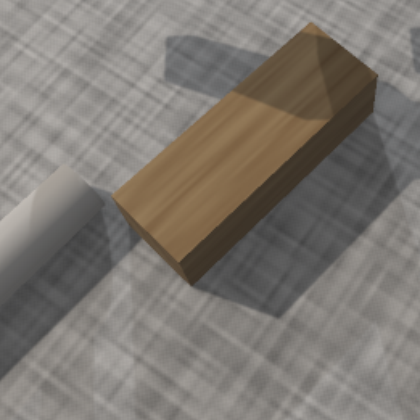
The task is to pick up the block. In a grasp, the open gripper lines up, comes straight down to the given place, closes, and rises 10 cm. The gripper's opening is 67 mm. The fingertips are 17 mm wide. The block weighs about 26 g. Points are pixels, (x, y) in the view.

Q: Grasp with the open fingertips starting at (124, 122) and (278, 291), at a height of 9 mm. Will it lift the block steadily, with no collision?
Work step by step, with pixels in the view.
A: Way in: clear.
The fingers overlap it by 13 mm from their tips.
Width at the pads: 26 mm
Once gripped, the pads press on it head-on.
Weight: about 26 g
Center of mass: (252, 150), 21 mm horizontally from the middle of where it's gripped
The pads can hold that.
Answer: Yes.
